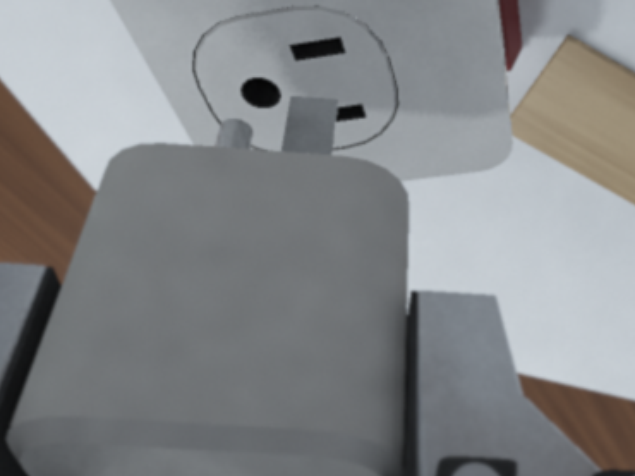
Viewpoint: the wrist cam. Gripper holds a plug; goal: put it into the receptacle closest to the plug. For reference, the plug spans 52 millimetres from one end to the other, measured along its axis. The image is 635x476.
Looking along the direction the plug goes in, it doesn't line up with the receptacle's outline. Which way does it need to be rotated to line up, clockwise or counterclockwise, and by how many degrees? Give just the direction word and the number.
counterclockwise 16
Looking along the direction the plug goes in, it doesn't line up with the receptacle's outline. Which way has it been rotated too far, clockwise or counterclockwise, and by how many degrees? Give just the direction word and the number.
clockwise 16
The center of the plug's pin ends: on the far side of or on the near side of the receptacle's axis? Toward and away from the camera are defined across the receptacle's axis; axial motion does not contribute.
Near side
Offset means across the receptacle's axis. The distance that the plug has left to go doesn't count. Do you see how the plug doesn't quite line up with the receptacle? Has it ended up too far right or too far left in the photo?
It's ended up too far left.
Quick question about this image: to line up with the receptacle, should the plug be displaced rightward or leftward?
It should be displaced rightward.
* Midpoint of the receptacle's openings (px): (297, 87)
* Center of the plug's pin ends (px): (278, 131)
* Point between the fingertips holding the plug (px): (242, 331)
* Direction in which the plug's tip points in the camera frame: [0.02, -0.78, 0.62]
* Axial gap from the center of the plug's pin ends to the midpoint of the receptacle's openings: 12 mm
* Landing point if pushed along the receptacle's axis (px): (288, 78)
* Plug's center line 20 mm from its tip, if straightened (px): (258, 242)
